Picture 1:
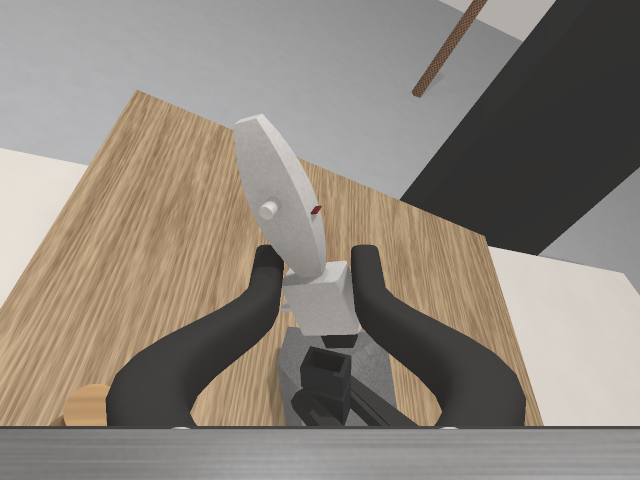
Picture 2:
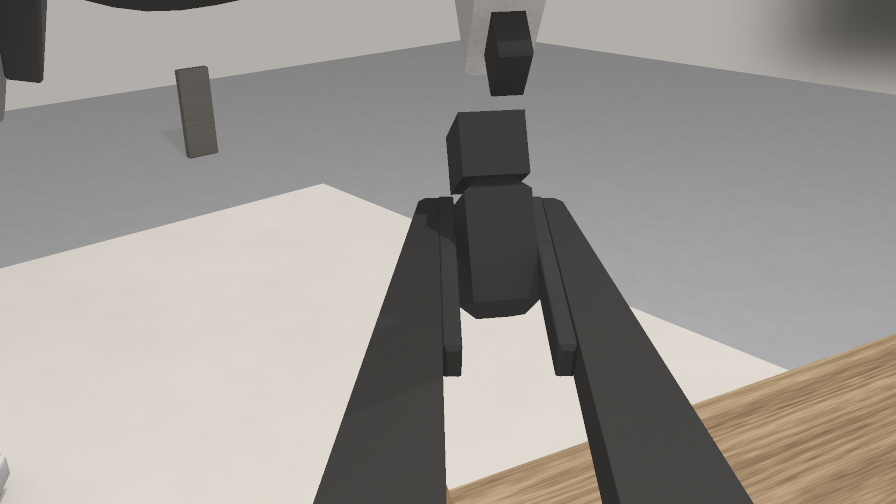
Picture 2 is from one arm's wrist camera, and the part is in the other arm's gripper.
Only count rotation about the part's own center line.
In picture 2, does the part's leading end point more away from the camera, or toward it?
Toward

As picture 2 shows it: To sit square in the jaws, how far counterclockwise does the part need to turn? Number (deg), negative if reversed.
-20.8

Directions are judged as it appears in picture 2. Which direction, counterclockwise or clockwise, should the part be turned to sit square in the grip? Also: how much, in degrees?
20.8 deg clockwise

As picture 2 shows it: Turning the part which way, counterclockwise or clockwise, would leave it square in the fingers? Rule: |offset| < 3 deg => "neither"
Clockwise

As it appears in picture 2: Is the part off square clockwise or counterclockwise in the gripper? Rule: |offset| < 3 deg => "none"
Counterclockwise
